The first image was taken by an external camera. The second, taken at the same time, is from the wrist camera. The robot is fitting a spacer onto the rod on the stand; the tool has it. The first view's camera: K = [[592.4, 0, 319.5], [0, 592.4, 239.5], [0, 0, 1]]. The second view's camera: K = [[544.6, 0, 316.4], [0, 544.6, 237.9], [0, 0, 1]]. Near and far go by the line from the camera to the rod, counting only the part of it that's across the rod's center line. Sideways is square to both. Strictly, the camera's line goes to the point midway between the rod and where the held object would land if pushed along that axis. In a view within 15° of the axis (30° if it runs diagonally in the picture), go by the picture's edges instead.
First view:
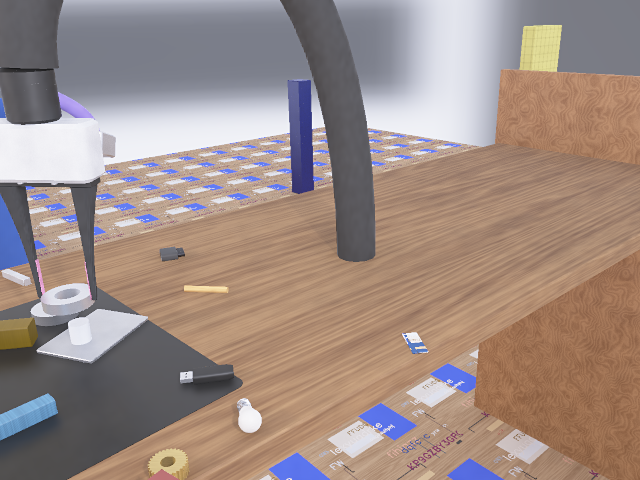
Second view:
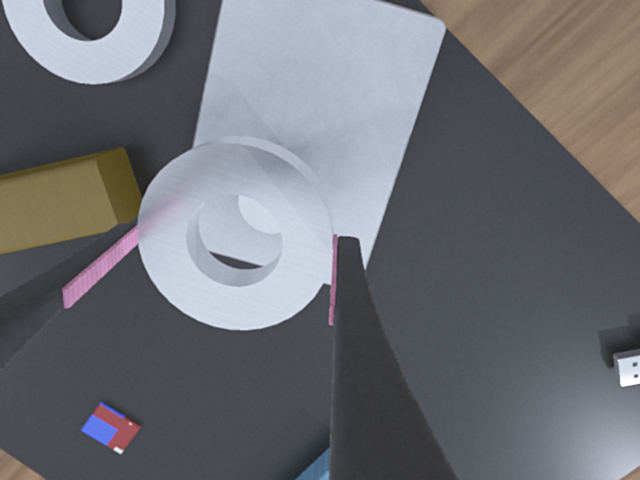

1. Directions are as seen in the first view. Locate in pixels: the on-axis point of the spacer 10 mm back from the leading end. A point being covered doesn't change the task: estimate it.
(67, 295)
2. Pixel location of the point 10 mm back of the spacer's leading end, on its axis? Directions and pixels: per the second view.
(235, 239)
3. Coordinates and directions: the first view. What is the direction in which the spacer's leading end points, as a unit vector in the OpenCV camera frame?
[0.04, 0.94, 0.35]
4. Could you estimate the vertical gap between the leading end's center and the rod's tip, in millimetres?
22.0
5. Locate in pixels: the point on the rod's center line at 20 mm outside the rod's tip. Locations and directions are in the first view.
(75, 305)
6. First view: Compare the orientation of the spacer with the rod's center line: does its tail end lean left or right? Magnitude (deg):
1 deg left
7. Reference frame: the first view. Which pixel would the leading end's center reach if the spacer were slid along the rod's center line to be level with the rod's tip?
(73, 322)
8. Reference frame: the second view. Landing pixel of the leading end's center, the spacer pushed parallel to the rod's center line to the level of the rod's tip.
(255, 206)
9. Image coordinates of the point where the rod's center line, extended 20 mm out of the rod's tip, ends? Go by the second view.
(261, 220)
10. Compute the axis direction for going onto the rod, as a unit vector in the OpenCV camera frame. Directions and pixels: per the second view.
[0.05, -0.33, 0.94]
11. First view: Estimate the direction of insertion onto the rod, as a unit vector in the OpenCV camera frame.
[0.02, 0.94, 0.35]
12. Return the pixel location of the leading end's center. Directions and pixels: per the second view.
(243, 227)
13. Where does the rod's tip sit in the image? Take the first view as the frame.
(78, 322)
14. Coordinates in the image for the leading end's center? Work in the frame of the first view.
(69, 304)
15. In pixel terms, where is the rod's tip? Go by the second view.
(271, 202)
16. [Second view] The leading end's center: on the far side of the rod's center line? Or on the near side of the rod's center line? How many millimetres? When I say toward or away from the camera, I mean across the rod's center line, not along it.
3.8 mm to the far side
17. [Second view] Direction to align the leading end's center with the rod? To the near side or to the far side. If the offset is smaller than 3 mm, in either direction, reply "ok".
Near side
